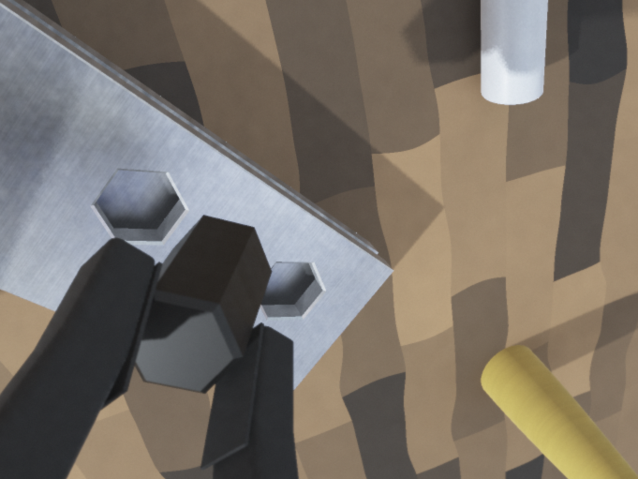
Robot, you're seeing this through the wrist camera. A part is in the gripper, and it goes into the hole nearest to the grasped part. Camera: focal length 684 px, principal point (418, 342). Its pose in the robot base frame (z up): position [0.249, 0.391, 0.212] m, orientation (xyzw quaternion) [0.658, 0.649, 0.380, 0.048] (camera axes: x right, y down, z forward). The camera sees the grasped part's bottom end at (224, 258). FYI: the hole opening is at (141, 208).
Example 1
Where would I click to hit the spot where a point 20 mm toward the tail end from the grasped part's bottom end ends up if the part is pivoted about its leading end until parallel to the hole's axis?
(249, 308)
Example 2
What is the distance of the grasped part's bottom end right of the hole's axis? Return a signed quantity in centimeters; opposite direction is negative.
1.22
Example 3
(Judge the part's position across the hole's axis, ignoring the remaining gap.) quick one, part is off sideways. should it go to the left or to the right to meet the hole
to the left
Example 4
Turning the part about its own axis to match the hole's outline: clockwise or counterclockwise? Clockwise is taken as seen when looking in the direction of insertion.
counterclockwise
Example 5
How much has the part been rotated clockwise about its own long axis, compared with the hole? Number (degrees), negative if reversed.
2
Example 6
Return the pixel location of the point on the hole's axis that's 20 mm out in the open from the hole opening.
(155, 246)
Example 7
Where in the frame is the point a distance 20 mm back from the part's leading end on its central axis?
(202, 300)
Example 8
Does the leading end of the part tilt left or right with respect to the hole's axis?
right
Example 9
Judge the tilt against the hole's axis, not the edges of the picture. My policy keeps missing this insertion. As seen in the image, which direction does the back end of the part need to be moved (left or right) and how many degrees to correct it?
Right, 21 degrees
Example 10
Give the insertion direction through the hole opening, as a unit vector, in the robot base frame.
[0.00, 0.00, -1.00]
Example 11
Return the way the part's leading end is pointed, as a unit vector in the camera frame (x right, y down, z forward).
[-0.05, -0.49, 0.87]
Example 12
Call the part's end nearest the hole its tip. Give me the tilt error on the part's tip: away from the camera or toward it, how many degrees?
Away from the camera, 13°
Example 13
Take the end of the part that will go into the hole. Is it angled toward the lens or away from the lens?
Away from the lens
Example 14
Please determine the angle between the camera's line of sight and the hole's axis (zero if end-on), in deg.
25
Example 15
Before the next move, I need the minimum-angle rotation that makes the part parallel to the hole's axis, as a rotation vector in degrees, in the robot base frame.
[-24, 6, 0]
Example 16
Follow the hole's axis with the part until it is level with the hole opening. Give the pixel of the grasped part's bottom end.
(187, 185)
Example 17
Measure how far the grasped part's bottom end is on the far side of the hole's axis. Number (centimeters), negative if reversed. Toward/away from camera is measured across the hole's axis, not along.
-0.17
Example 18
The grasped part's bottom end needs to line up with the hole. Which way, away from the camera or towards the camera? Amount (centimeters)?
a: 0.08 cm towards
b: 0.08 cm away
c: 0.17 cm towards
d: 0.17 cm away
d
